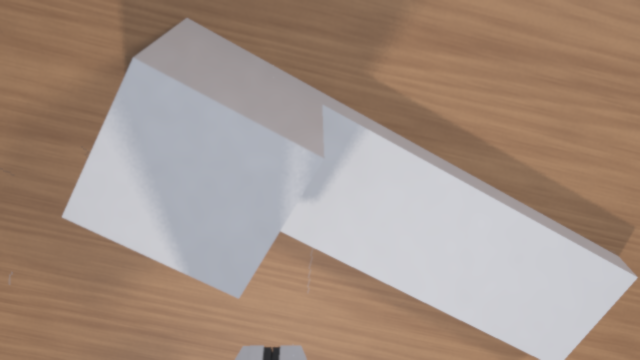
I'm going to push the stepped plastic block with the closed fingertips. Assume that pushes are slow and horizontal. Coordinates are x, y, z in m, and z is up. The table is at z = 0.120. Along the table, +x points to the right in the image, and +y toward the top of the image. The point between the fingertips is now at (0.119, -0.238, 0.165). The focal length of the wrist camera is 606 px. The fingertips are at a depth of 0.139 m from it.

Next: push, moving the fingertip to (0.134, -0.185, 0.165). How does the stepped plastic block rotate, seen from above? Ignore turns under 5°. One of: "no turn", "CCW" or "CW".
no turn

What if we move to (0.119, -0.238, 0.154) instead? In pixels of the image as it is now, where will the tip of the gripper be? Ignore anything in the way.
(275, 330)

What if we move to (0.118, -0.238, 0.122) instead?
(277, 263)
